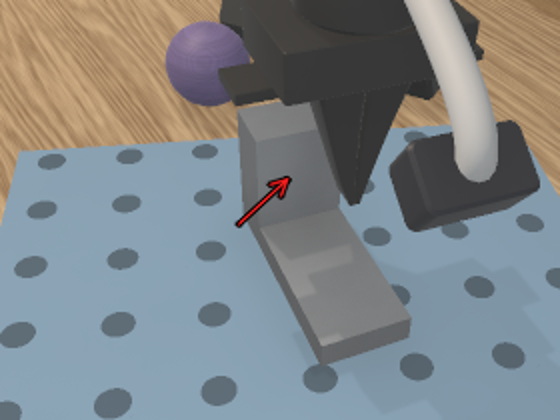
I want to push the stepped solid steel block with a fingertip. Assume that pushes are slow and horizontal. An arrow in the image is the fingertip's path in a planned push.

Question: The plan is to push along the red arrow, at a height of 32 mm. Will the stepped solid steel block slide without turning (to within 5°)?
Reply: No.
